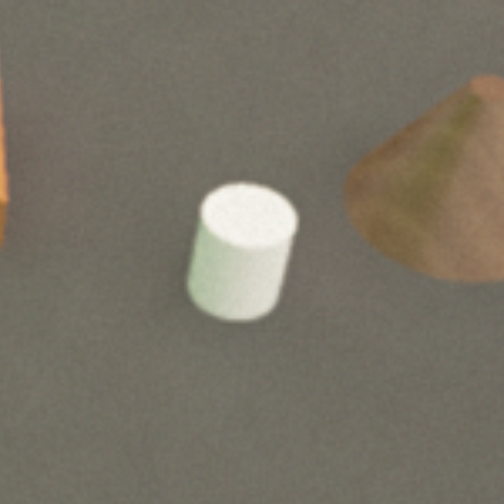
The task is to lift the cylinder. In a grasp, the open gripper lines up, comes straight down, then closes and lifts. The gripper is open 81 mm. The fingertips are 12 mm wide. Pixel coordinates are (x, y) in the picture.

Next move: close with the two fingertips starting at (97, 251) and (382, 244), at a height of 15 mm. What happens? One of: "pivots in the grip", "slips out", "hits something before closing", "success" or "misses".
success
